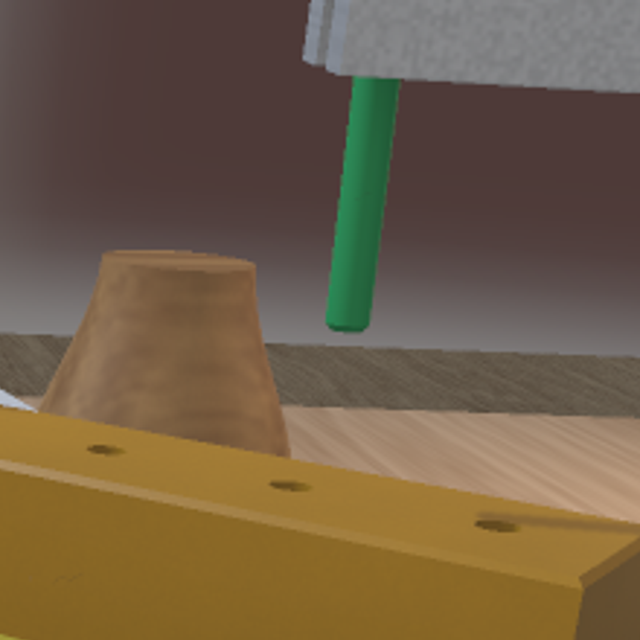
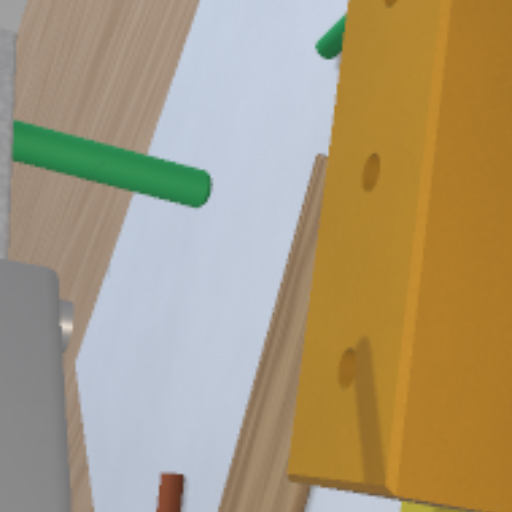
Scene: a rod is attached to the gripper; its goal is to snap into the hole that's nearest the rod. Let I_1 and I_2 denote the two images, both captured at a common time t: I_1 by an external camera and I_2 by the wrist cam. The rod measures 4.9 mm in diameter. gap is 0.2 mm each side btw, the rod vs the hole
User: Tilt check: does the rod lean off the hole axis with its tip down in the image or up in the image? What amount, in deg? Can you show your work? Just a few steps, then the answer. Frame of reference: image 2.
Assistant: Tip at (206, 191)
20 mm back along its center line: (58, 151)
If it were straight, that would be at (55, 158)
The difference has a component of 7.1 px up in the image
At about 8.06 px/mm, that's 7.1 / 8.06 = 0.9 mm
Its back end leans asin(0.9 / 20) = 3° that way, so its tip points down in the image
Answer: 3° down

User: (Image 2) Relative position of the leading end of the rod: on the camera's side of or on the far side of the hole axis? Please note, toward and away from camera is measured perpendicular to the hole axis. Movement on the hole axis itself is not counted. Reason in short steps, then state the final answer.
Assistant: Image 2: tip at (206, 191), hole at (370, 172)
Image 1: tip at (346, 331), hole at (291, 486)
Let g be the gap along the axis, d the offset away from image 2's camera, and s the offset downward in image 2
s ≈ 6.7 mm
In image 2 it looks 19.4 mm out along the axis: 0.92 g + 0.39 d - 0.01 s = 19.4
In image 1 it looks 18.0 mm out along the axis: 0.98 g - 0.18 d - 0.13 s = 18.0
Solving: g = 19.8 mm, d = 3.1 mm
Answer: far side

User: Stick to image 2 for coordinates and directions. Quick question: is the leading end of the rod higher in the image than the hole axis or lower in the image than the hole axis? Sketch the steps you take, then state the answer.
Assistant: Tip at (206, 191), hole at (370, 172)
Gap along the axis ≈ 19.9 mm
Pushed straight in, it lands at (350, 221)
Its miss has a component of 52.3 px down in the image
Scale that way ≈ 7.76 px/mm
Offset = 52.3 / 7.76 = 6.7 mm
Answer: lower

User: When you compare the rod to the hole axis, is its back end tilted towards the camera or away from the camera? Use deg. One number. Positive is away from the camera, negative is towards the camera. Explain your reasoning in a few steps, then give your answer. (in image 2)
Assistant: If it were straight, the rod would be seen about 73° from end-on
It's seen about 71° from end-on
Its back end leans 73 - 71 = 2° towards the camera, so its tip points away from the camera
Answer: -2
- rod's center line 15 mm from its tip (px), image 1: (362, 195)
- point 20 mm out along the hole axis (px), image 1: (313, 319)
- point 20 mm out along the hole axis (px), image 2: (224, 140)
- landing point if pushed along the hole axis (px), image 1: (322, 501)

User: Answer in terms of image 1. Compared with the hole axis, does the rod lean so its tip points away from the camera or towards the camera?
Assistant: towards

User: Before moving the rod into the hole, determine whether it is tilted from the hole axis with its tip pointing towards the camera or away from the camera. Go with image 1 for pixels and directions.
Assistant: towards

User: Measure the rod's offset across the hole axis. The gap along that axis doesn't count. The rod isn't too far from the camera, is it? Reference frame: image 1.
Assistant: No, it isn't.

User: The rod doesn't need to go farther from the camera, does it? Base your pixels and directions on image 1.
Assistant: Yes, it does.

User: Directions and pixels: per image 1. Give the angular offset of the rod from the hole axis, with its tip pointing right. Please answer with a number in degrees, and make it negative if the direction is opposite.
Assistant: +1
